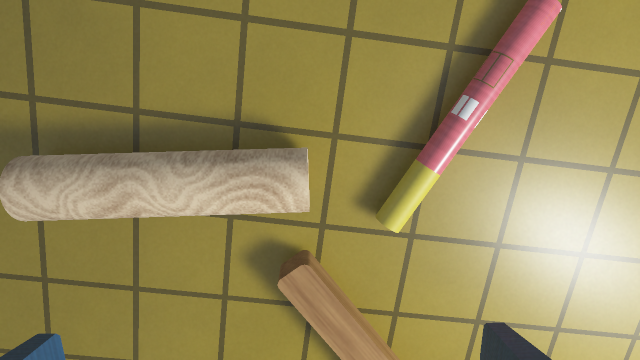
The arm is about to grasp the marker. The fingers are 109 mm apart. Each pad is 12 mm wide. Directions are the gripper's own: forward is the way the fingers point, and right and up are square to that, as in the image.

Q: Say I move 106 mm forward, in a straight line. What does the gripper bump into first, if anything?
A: The wooden rod

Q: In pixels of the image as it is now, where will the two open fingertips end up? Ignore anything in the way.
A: (189, 211) and (394, 207)

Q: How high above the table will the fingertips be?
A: 21 mm

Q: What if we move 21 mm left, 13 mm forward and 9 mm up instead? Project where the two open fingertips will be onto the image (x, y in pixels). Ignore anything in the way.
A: (11, 295) and (393, 286)

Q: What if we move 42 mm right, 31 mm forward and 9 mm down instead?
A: (248, 309) and (558, 302)
